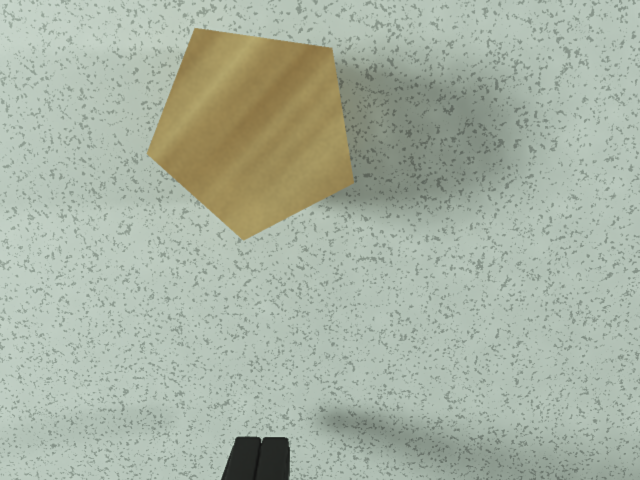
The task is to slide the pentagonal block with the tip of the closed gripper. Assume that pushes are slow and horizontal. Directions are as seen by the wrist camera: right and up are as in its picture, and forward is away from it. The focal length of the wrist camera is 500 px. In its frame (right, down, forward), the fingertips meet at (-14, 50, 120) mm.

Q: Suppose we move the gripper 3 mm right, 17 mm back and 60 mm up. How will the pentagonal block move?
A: It slides along with almost no turn.

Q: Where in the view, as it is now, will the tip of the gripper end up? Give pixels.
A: (267, 191)

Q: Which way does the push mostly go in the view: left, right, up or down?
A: up

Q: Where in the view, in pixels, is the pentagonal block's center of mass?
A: (268, 127)
